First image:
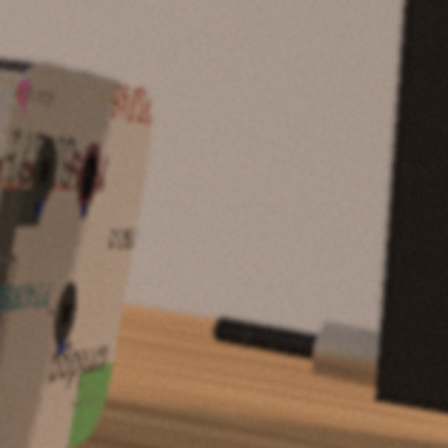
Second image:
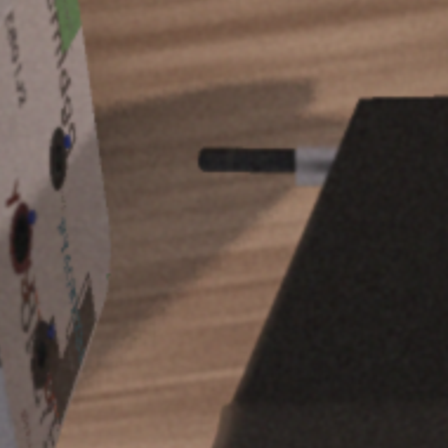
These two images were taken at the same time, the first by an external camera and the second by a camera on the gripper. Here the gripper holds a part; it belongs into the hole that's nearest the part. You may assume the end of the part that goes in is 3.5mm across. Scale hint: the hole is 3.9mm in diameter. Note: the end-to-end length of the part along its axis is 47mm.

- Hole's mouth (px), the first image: (65, 314)
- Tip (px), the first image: (215, 328)
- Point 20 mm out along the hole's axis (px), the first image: (208, 339)
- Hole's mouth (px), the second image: (58, 158)
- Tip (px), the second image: (199, 159)
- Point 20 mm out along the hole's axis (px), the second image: (197, 155)
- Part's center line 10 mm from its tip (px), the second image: (269, 160)
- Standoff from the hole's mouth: 20.6 mm
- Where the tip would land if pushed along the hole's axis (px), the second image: (55, 162)
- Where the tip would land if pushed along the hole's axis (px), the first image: (68, 302)
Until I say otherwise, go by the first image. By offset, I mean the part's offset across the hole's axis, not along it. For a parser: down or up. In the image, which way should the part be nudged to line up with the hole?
down
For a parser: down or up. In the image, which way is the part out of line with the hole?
up
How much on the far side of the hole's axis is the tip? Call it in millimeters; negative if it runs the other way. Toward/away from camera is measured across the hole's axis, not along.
+0.2
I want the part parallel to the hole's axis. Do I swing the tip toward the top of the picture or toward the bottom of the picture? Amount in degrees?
1 degree down
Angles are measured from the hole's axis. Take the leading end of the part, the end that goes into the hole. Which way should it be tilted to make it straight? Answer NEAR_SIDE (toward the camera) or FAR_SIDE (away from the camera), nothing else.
NEAR_SIDE
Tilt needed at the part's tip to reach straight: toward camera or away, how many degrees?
Toward, 3°
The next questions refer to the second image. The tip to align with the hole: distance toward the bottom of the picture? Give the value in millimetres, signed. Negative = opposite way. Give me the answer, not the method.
-0.6
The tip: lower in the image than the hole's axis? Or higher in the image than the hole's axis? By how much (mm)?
0.6 mm lower
